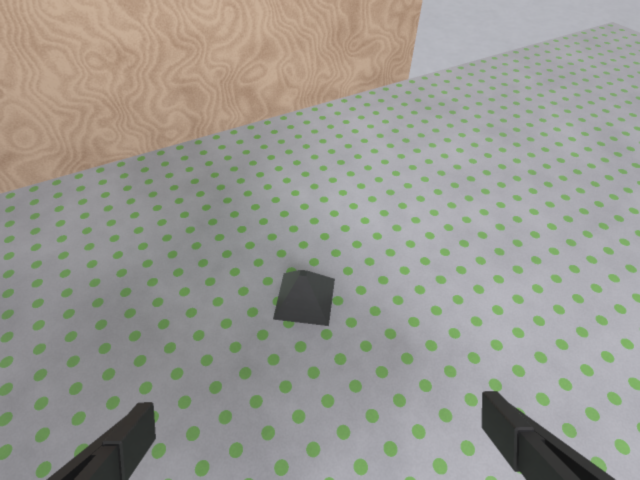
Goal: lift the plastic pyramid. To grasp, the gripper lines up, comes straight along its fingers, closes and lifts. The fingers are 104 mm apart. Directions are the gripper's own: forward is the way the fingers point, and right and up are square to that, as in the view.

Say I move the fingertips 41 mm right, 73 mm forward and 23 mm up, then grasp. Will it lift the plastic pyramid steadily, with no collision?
No.
